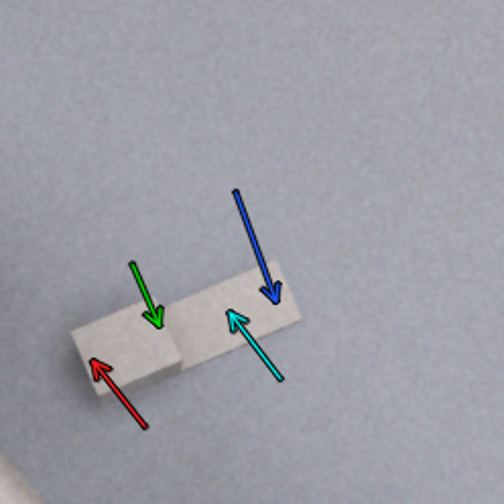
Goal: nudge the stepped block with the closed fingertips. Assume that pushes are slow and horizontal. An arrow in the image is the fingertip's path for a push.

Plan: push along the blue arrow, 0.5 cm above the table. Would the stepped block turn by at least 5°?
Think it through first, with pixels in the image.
The push goes from (235, 191) to (276, 301).
In the image, it goes mostly down.
The center of mass is at (151, 344). Projected to the push's height, it's at (152, 349).
The push's line passes right of the center of mass.
Pushing down, right of the center of mass, turns it clockwise.
Answer: Yes
